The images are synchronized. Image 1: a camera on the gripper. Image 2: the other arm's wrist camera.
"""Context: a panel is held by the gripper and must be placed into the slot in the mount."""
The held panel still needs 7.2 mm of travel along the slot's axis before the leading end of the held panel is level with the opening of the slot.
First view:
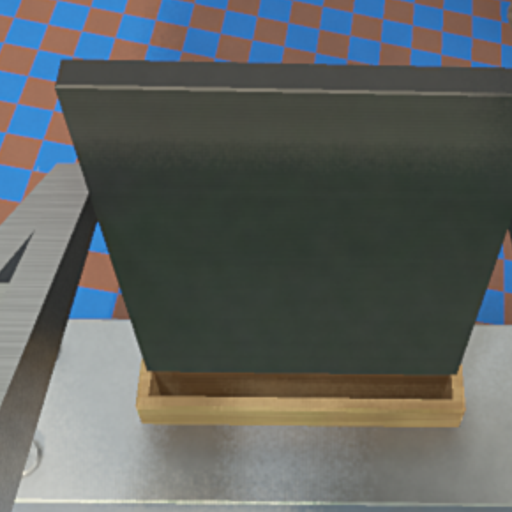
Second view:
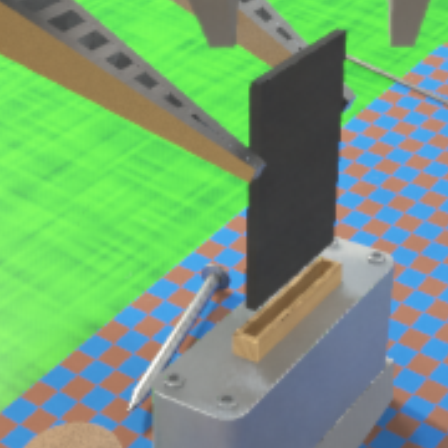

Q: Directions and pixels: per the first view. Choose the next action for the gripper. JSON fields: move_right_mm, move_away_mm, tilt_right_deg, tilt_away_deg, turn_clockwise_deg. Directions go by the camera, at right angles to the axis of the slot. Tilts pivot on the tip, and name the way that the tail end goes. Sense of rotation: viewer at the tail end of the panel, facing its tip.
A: {"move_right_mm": -0.1, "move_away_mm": -0.1, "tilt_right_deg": 0, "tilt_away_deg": 0, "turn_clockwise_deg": 0}

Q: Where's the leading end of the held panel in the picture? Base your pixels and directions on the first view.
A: (302, 362)

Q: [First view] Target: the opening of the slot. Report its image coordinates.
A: (301, 383)

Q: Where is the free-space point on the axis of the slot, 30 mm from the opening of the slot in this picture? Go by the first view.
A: (303, 286)

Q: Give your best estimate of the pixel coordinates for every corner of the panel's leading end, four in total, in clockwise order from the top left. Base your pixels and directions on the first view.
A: (149, 349), (455, 353), (456, 375), (147, 372)

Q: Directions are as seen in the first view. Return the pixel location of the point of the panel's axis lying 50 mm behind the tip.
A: (305, 153)

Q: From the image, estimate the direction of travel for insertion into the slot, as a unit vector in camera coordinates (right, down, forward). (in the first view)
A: [-0.03, 0.61, 0.79]

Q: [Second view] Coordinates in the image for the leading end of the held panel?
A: (291, 273)

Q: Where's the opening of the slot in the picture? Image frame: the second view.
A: (290, 296)

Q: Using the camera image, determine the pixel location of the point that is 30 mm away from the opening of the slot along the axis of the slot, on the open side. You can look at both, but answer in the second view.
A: (294, 197)

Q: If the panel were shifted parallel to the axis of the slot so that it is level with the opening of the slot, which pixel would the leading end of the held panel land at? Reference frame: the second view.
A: (290, 296)

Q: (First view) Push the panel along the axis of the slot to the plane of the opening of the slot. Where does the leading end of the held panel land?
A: (302, 382)
